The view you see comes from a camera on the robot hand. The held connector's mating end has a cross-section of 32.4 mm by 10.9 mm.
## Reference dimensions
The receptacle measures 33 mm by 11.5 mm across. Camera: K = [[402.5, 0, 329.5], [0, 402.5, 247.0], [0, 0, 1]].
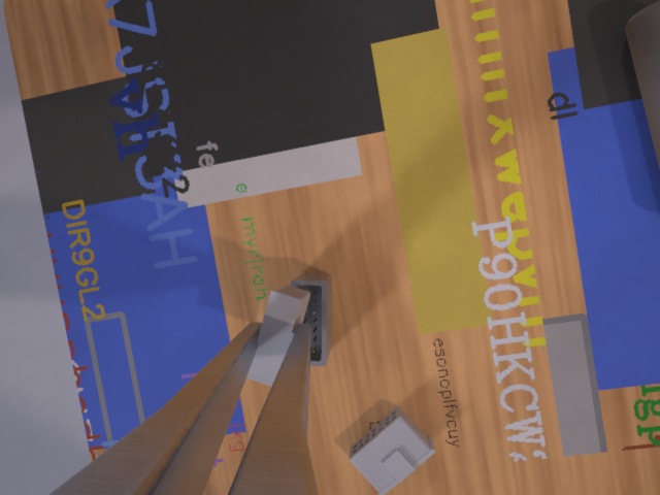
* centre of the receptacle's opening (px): (308, 323)
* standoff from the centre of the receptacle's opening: 6.3 mm
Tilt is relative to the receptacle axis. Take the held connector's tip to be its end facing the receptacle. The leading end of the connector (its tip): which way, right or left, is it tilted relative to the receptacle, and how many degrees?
Right, 2°
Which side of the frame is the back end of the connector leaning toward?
Left
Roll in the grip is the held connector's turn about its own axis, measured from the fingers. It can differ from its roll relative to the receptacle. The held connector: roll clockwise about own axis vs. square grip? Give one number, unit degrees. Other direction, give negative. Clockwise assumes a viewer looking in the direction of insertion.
+15
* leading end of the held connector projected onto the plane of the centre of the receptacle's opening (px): (291, 321)
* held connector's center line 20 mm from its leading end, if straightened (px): (277, 338)
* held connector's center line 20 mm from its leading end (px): (275, 337)
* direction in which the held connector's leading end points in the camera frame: [0.14, -0.04, 0.99]
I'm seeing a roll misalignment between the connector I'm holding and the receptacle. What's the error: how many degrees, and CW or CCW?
15° CW
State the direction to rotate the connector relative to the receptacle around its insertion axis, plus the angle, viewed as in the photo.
counterclockwise, 15°
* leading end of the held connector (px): (288, 325)
